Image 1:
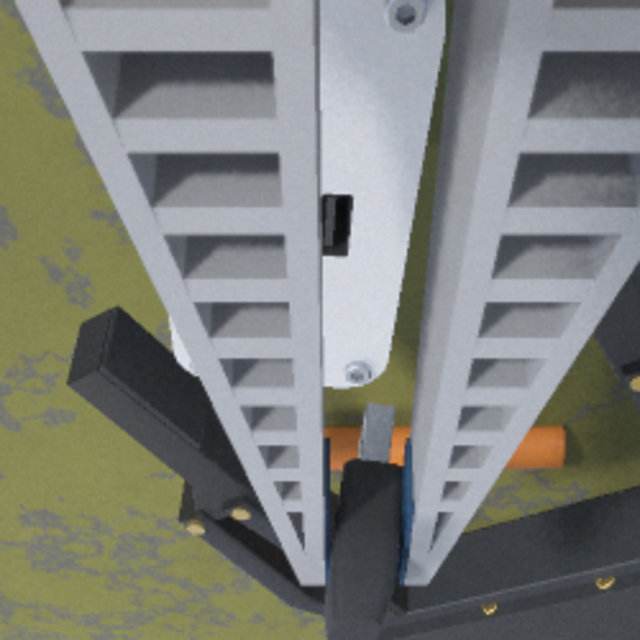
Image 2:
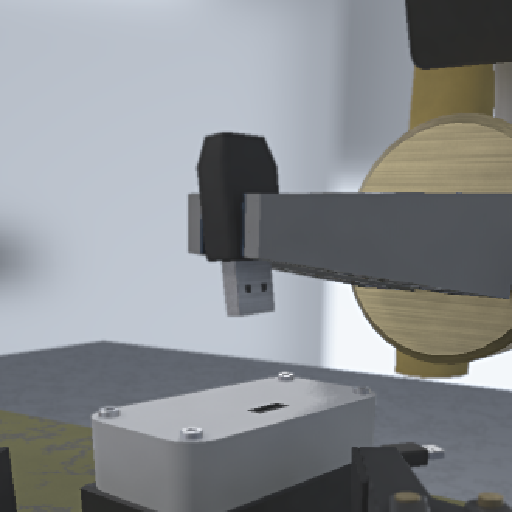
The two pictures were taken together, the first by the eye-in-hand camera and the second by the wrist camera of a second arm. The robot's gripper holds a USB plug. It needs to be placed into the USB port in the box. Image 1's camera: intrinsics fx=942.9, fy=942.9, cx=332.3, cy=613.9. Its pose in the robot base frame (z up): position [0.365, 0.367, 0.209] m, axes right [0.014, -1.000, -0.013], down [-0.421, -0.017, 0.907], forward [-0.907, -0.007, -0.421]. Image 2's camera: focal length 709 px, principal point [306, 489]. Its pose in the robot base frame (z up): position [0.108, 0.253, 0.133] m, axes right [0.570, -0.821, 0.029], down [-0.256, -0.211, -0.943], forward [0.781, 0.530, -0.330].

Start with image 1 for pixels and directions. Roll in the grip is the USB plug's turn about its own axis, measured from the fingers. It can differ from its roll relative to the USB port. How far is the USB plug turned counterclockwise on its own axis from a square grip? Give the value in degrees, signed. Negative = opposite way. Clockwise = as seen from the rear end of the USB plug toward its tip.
-4
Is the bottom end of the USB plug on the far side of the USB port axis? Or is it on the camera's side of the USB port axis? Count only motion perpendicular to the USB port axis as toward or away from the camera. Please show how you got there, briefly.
Image 1: tip at [376, 425], USB port at [335, 226]
Image 2: tip at [251, 314], USB port at [268, 408]
Let g be the gap along the axis, d the offset away from image 1's camera, and s the offset to the right in image 1
s ≈ 6.7 mm
In image 1 it looks 29.8 mm out along the axis: 0.68 g + 0.73 d - 0.02 s = 29.8
In image 2 it looks 21.5 mm out along the axis: 0.97 g - 0.18 d - 0.13 s = 21.5
Solving: g = 26.2 mm, d = 16.6 mm
Answer: Far side
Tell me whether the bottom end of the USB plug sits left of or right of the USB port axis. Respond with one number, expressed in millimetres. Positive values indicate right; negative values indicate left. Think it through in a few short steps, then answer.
Tip at [376, 425], USB port at [335, 226]
Gap along the axis ≈ 26.1 mm
Pushed straight in, it lands at [375, 302]
Its miss has a component of 40.3 px right
Scale that way ≈ 6.02 px/mm
Offset = 40.3 / 6.02 = 6.7 mm
Answer: 6.7
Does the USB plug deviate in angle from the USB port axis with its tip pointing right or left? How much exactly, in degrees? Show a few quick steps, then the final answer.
Tip at [376, 425]
30 mm back along its center line: [358, 592]
If it were straight, that would be at [378, 590]
The difference has a component of 19.5 px left
At about 6.69 px/mm, that's 19.5 / 6.69 = 2.9 mm
Its rear end leans asin(2.9 / 30) = 6° that way, so its tip points right
Answer: Right, 6°
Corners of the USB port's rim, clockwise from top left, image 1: [321, 193], [354, 195], [347, 257], [317, 255]
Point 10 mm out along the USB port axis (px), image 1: [334, 274]
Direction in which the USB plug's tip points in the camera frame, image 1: [0.11, -0.92, 0.39]
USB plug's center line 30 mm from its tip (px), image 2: [238, 173]
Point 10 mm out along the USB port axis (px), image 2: [269, 370]
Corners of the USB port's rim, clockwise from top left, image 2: [246, 410], [276, 403], [290, 405], [260, 413]
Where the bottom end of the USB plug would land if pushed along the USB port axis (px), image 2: [250, 423]
